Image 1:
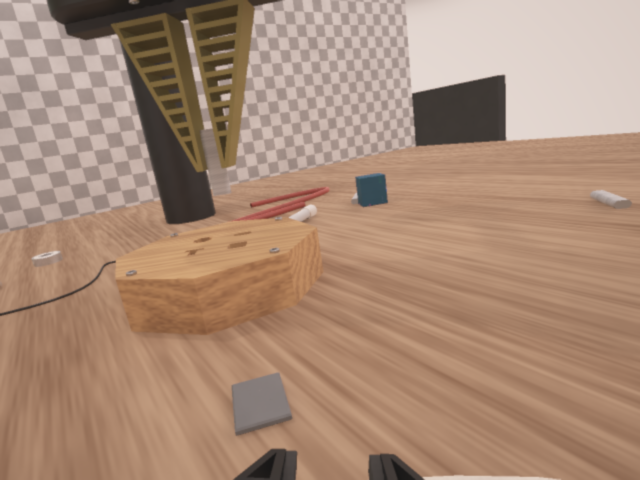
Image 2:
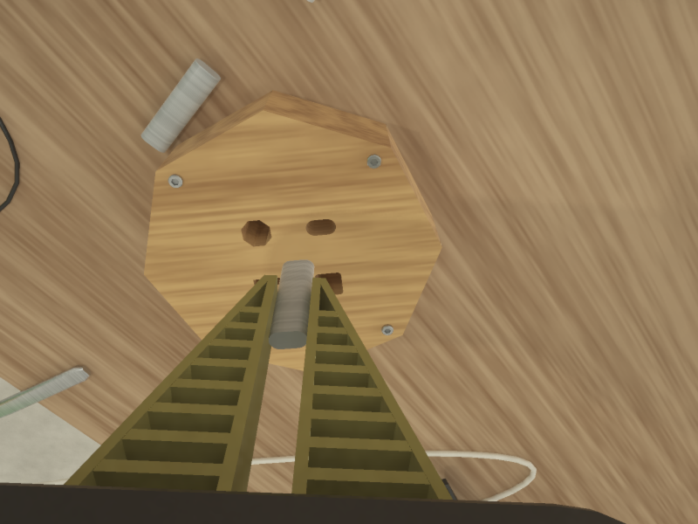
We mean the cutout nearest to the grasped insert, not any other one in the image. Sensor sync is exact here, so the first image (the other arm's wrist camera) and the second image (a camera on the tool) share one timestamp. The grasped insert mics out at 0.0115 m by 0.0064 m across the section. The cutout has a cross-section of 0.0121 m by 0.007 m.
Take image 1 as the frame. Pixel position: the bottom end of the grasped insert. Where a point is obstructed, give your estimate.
[222, 194]
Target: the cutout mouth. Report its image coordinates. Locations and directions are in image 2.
[320, 227]
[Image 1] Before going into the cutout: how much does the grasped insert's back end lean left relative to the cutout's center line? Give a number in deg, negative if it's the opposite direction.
0
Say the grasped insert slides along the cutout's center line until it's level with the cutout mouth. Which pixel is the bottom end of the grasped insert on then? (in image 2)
[303, 231]
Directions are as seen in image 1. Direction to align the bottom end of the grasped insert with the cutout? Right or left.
right
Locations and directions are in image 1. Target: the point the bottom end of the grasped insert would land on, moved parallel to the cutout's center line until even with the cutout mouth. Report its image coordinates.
[231, 235]
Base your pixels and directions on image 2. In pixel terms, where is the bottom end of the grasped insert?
[298, 267]
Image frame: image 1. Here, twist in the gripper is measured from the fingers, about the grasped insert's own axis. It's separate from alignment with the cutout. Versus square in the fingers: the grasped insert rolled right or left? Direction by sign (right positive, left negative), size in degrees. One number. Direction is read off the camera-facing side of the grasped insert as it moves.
9
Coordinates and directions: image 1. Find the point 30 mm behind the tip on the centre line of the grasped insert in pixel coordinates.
[212, 145]
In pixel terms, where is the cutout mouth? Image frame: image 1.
[242, 233]
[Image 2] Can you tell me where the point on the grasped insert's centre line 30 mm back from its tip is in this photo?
[291, 319]
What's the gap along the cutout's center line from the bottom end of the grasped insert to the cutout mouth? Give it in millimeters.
27.6 mm
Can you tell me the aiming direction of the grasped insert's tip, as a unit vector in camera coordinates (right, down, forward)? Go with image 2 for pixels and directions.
[-0.01, -0.52, 0.85]
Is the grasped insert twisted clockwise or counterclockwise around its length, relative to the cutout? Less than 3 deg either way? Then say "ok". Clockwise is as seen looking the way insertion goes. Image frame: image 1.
ok
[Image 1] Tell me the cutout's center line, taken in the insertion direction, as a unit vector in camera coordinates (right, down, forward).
[0.14, 0.95, 0.28]
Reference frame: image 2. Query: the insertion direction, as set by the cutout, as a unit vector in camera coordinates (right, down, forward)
[-0.01, -0.52, 0.85]
